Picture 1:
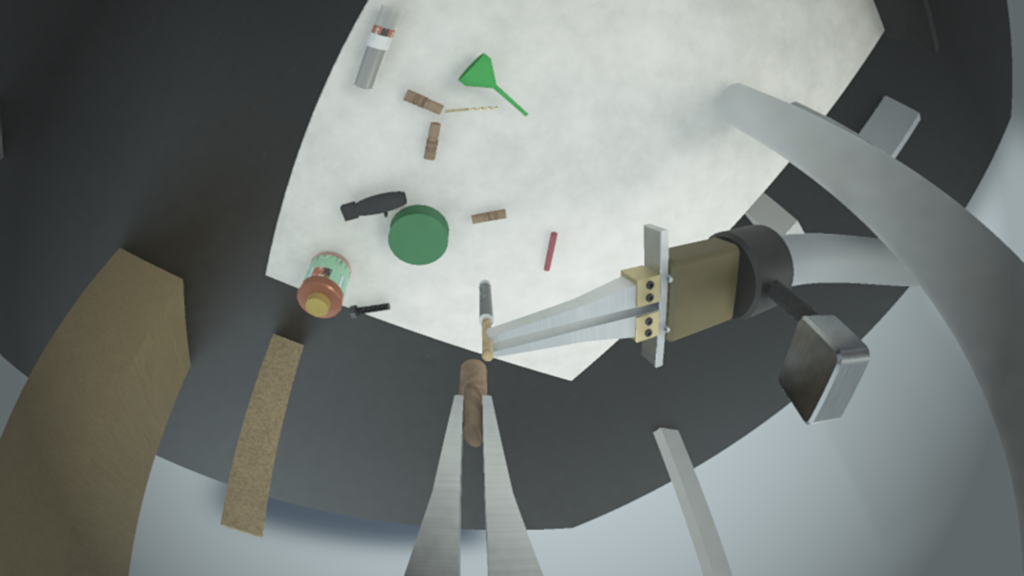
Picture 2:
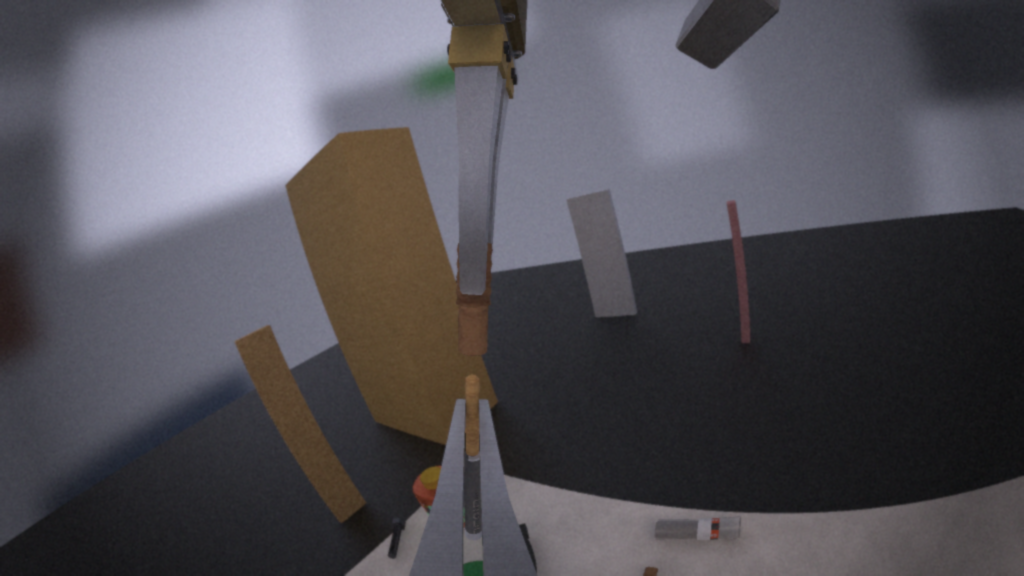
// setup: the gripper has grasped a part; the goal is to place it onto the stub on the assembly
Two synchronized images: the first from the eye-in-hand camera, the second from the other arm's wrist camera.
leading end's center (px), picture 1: (473, 369)
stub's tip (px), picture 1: (487, 357)
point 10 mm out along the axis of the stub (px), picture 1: (488, 368)
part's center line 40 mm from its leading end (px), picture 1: (472, 425)
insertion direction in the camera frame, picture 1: [-0.08, -0.37, 0.92]
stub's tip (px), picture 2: (472, 376)
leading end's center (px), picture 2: (472, 350)
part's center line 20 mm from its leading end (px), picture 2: (473, 305)
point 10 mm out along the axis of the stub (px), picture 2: (472, 354)
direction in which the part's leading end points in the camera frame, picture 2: [-0.04, 0.98, 0.19]
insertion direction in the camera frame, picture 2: [-0.04, 0.98, 0.19]
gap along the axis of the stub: 0.0087 m
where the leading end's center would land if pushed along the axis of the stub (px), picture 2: (472, 369)
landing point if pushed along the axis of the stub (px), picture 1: (473, 359)
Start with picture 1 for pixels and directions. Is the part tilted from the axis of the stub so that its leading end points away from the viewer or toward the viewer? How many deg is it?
0°
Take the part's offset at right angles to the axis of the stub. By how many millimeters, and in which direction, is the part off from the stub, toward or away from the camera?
1.3 mm away from the camera
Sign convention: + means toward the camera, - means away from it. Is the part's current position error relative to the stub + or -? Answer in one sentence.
The error is -.
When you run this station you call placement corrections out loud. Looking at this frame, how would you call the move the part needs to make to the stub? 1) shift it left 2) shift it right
2
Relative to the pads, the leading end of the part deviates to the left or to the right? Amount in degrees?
0°
